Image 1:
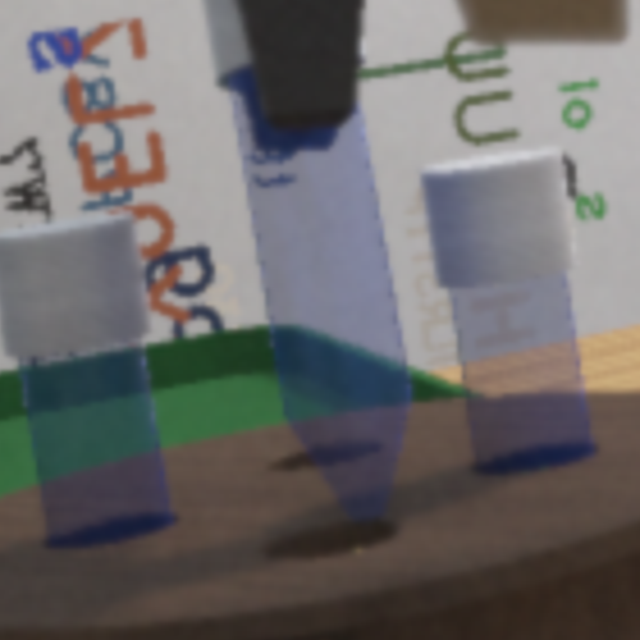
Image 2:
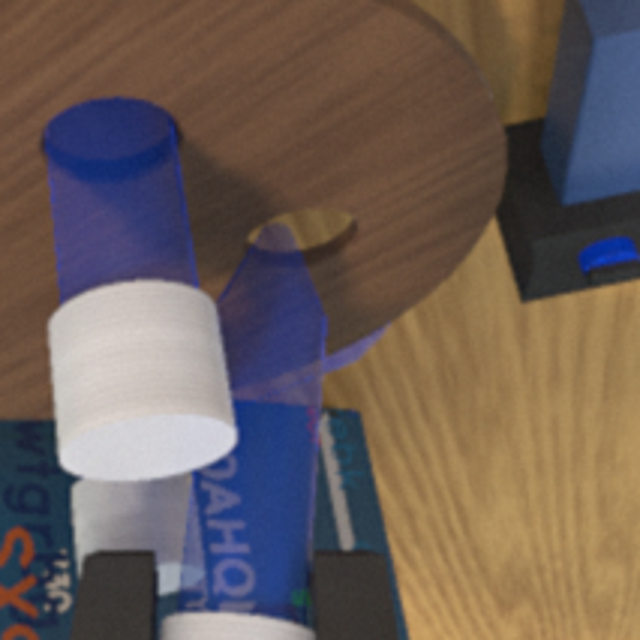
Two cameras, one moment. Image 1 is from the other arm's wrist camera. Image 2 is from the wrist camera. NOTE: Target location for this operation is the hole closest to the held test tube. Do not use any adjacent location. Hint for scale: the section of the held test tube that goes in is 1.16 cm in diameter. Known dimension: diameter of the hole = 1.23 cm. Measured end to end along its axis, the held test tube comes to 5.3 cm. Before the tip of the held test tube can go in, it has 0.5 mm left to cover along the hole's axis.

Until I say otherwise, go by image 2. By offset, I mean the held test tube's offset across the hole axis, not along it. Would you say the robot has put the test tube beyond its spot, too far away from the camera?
No
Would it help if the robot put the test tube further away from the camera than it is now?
Yes
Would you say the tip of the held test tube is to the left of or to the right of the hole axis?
Left
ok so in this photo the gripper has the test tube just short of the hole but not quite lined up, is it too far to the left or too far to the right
too far to the left
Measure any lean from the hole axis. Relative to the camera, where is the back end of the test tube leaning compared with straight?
Toward the camera
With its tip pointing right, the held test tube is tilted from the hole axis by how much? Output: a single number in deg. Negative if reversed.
+14
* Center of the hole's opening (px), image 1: (329, 539)
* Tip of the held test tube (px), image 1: (368, 519)
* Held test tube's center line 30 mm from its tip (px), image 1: (312, 195)
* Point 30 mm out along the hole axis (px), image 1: (276, 205)
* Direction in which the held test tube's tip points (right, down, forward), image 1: [0.19, 0.97, -0.14]
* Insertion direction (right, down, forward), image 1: [0.14, 0.98, 0.10]
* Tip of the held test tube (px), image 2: (277, 230)
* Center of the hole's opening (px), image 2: (302, 241)
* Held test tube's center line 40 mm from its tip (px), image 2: (241, 611)
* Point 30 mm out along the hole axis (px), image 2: (357, 504)
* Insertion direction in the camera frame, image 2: [-0.15, -0.88, 0.46]
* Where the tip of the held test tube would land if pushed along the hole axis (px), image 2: (276, 226)
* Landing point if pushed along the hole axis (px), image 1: (369, 524)
